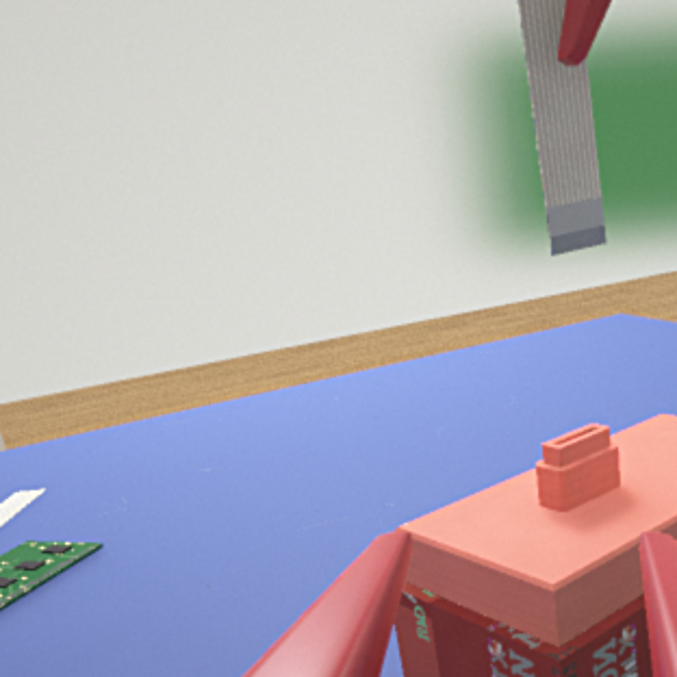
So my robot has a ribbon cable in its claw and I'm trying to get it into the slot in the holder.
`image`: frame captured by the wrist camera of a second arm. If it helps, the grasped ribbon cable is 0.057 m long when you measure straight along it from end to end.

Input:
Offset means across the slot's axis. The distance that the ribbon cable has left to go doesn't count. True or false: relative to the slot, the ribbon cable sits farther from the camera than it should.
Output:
False
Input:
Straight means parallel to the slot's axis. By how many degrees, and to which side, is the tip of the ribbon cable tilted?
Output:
3° to the right
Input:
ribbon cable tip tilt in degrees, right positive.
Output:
3
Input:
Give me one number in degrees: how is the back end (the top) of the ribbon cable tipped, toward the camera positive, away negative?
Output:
+4°
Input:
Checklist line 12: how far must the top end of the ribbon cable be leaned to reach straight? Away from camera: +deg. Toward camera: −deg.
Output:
4°
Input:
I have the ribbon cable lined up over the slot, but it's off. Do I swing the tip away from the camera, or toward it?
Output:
Toward the camera.
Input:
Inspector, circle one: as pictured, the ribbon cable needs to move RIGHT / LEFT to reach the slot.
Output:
Left
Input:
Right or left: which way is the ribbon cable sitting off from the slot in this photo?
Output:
right
